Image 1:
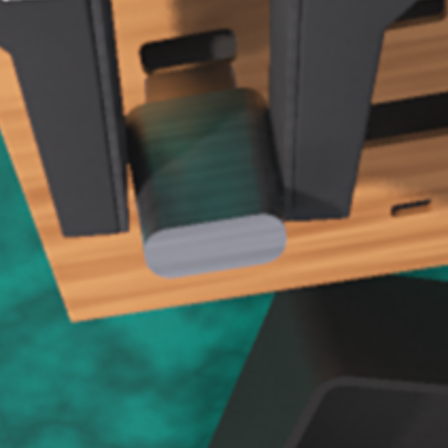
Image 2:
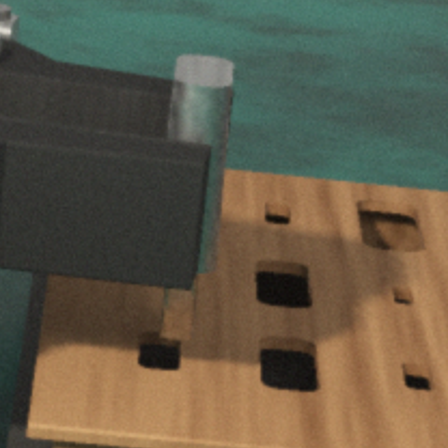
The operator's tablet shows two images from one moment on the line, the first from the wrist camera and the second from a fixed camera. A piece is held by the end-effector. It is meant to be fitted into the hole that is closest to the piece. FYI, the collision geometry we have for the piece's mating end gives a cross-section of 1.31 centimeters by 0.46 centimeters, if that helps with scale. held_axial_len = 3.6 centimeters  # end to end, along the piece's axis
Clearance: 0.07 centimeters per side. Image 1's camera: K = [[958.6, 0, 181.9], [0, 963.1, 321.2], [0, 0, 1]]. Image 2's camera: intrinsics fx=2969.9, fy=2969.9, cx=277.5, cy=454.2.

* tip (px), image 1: [189, 81]
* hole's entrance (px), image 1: [188, 53]
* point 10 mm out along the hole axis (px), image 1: [191, 91]
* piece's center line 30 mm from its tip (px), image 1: [209, 212]
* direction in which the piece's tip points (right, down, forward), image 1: [-0.08, -0.71, 0.70]
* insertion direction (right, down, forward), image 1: [-0.04, -0.72, 0.69]
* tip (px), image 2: [177, 325]
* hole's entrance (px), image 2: [159, 350]
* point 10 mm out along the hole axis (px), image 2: [167, 283]
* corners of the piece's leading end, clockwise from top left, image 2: [163, 309], [193, 312], [191, 341], [159, 337]
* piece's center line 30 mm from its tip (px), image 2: [199, 116]
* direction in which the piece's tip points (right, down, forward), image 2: [-0.11, 0.93, 0.36]
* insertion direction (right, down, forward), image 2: [-0.12, 0.91, 0.39]
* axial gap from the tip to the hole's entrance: 4.2 mm
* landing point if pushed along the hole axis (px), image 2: [174, 353]
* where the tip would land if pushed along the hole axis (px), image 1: [187, 65]
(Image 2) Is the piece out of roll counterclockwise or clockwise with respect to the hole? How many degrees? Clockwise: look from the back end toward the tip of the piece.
clockwise, 2 degrees
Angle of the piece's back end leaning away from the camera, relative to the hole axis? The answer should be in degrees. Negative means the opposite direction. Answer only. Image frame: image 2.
2
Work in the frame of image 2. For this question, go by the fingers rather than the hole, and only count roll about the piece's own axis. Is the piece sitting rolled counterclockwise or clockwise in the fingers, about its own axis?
counterclockwise
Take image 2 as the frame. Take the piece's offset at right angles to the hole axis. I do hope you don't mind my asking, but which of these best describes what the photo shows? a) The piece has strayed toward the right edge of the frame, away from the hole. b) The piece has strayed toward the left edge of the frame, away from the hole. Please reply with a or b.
a
